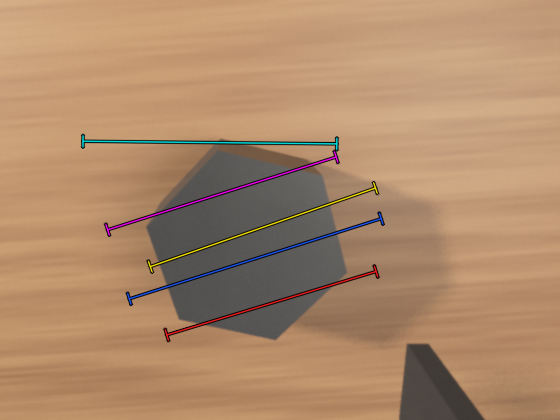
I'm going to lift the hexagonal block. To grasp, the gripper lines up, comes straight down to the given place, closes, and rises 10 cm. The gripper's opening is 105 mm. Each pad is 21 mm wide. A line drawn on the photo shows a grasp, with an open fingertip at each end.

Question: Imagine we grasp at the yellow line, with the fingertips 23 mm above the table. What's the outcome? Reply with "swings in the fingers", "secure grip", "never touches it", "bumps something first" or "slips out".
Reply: secure grip
